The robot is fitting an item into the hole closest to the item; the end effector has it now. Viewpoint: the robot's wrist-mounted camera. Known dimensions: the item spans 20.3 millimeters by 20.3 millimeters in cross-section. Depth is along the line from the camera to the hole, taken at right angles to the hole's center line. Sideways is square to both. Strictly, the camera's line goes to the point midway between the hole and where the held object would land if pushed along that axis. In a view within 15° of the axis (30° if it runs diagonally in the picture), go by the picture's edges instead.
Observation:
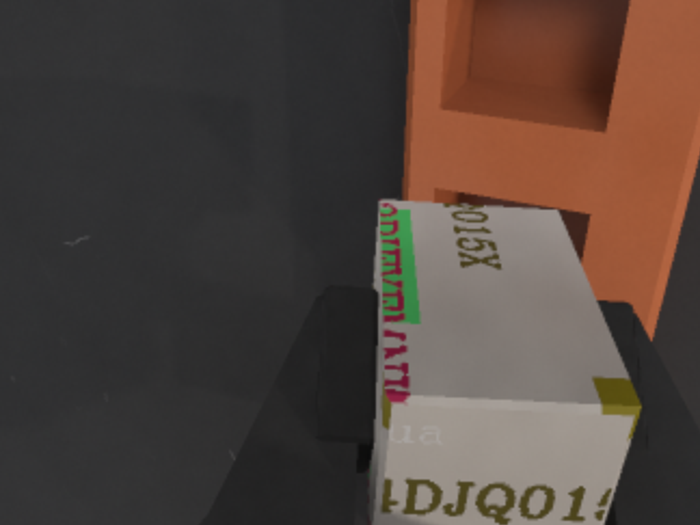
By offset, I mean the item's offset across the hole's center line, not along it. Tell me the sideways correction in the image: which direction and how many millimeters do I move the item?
Right, 4.5 mm
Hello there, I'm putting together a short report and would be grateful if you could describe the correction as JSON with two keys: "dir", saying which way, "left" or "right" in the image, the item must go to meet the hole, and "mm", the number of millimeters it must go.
{"dir": "right", "mm": 4.5}
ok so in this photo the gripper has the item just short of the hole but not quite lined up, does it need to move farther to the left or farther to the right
farther to the right
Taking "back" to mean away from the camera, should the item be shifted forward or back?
back
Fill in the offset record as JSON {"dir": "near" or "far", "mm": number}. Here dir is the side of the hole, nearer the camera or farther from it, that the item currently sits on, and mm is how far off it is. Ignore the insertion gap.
{"dir": "near", "mm": 8.7}
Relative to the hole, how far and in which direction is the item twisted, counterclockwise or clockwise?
It's twisted 3° clockwise.
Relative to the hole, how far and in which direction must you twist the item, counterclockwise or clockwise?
Twist it 3° counterclockwise.
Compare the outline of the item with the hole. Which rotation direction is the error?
Clockwise
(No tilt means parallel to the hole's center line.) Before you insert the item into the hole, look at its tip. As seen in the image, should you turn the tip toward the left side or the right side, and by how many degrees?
The right side, 19 degrees
